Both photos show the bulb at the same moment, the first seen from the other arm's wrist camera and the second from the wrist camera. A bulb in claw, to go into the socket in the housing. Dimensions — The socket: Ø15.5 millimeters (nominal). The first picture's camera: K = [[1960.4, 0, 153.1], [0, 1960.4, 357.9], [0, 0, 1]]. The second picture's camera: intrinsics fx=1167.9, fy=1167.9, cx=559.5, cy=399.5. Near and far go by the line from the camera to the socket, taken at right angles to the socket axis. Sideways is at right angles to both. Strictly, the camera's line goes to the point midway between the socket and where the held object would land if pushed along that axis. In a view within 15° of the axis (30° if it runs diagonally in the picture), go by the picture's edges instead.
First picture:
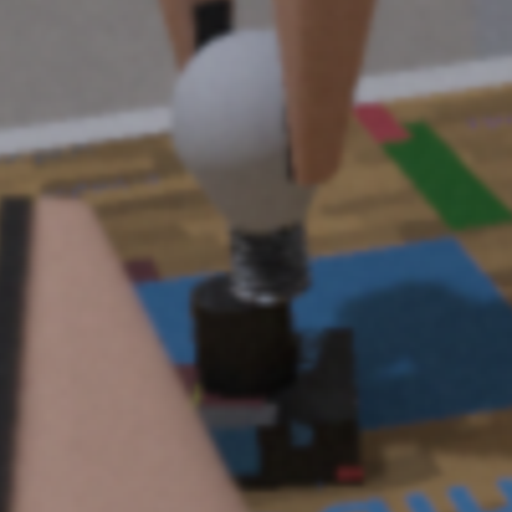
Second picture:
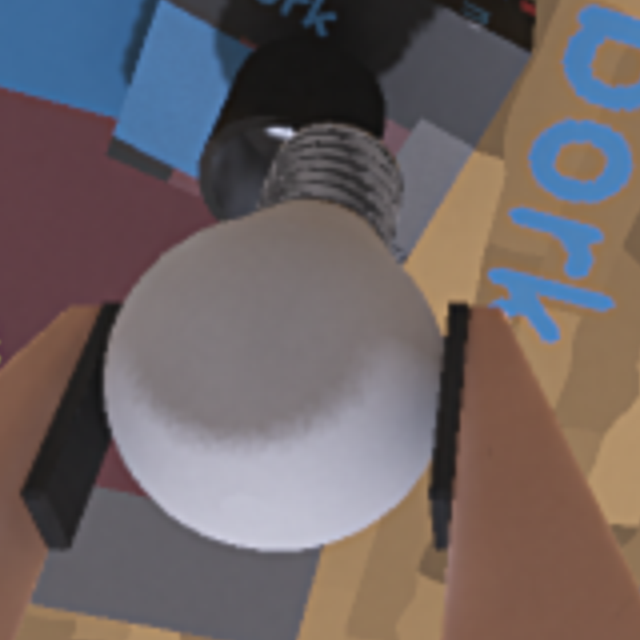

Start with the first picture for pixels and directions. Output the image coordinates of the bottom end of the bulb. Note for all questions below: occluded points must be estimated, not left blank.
(272, 289)
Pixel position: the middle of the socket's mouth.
(239, 290)
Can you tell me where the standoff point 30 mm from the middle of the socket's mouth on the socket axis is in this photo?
(225, 128)
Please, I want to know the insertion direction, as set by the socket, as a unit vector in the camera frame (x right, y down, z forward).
[0.10, 0.91, 0.41]
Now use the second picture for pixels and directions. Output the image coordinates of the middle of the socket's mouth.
(282, 189)
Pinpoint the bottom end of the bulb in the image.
(339, 175)
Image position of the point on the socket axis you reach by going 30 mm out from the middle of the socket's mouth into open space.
(217, 379)
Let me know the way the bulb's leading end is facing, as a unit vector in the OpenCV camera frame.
[0.03, -0.71, 0.70]
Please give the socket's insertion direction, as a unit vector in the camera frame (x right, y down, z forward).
[0.03, -0.70, 0.71]
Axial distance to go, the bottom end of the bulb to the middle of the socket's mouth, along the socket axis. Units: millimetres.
1.6 mm
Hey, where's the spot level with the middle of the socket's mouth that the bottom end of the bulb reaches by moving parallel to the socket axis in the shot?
(342, 167)
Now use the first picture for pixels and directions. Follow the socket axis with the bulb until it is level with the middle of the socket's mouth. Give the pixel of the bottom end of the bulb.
(273, 297)
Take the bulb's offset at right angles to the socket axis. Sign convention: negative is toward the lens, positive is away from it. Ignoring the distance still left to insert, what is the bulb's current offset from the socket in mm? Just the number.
-4.8
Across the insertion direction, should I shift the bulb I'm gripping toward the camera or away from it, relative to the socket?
I should shift it away from the camera.
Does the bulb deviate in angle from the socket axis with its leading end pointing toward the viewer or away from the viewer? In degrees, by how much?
0°
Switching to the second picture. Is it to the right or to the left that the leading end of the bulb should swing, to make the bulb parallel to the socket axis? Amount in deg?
0°
